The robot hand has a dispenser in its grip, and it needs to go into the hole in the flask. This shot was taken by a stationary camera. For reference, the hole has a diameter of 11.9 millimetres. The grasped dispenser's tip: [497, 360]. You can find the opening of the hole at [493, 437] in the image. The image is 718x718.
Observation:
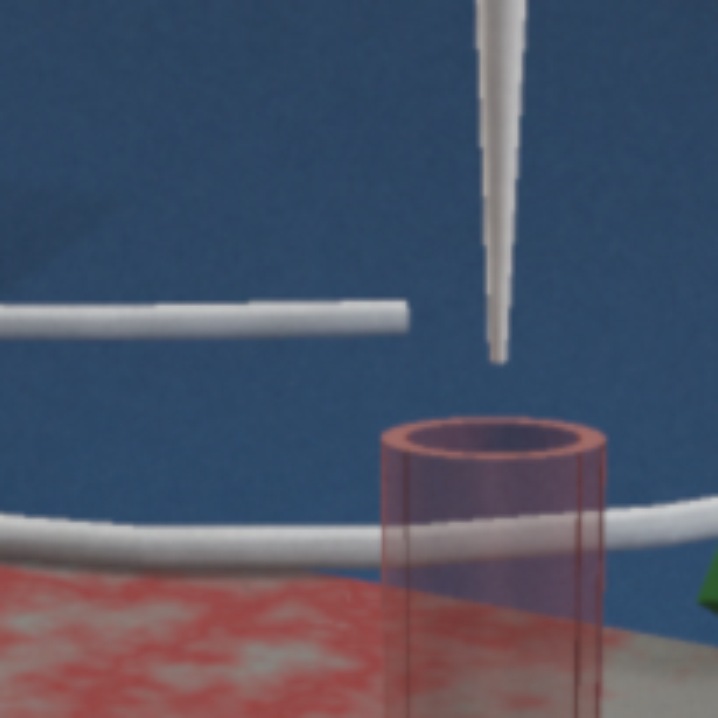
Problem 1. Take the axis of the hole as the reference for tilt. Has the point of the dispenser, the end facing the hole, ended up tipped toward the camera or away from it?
Away from it

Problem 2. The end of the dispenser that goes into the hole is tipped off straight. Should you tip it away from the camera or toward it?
toward

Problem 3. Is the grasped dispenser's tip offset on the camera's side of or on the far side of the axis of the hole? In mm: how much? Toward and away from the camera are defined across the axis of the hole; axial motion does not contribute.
camera's side, 3 mm

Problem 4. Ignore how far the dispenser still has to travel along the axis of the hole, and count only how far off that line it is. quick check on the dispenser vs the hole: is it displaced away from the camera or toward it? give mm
toward the camera, 3 mm

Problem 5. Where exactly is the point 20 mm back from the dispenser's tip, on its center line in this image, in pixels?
[500, 46]

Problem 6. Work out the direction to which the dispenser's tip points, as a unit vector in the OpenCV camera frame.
[-0.01, 0.90, 0.44]

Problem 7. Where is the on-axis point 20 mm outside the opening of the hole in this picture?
[495, 128]

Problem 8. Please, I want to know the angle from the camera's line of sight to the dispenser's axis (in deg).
77°

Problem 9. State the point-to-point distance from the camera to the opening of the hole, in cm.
26.8 cm

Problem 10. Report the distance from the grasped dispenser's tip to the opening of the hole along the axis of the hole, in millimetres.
6 mm

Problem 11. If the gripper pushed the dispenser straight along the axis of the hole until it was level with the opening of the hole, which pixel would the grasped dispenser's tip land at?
[497, 445]

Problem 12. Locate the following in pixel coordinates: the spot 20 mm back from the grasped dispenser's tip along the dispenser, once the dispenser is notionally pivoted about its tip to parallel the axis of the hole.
[499, 43]
